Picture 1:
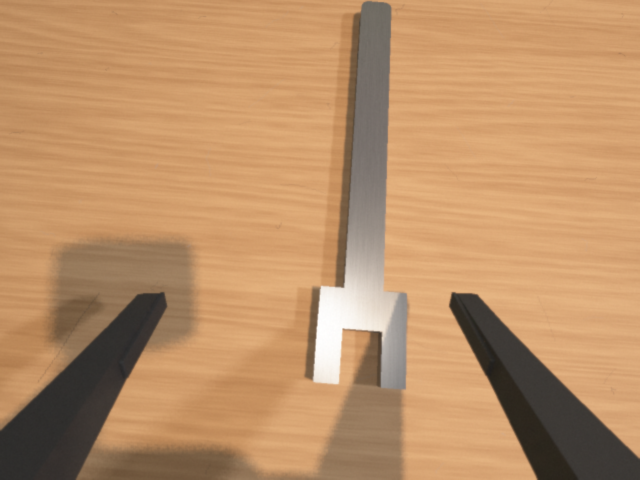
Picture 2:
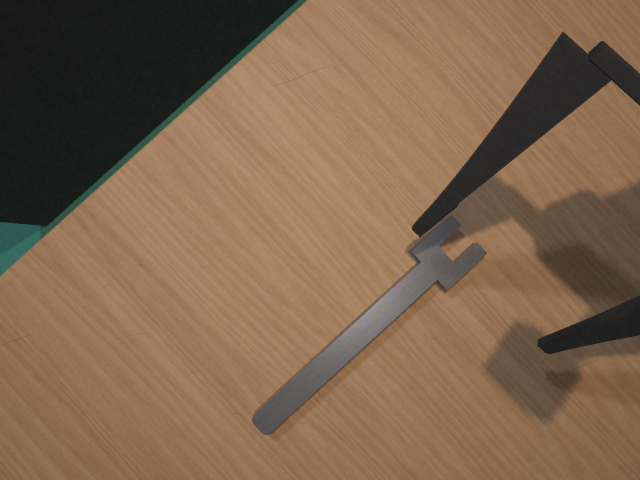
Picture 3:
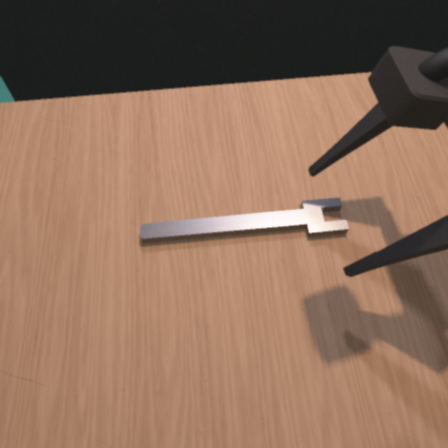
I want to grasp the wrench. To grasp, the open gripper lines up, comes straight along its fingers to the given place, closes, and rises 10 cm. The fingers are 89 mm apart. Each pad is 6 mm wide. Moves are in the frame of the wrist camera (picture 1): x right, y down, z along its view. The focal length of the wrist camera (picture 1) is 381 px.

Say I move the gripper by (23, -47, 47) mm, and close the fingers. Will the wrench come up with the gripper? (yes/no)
yes

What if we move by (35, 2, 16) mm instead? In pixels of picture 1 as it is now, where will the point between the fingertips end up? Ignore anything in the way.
(409, 296)
